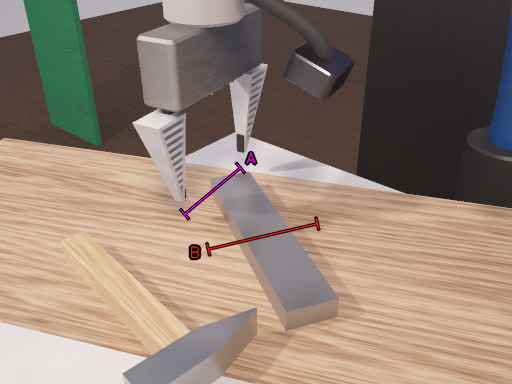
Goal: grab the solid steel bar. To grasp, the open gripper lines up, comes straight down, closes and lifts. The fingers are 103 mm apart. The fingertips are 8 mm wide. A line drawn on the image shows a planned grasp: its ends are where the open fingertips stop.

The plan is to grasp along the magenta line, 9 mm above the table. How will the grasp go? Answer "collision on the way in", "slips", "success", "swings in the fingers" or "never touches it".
slips
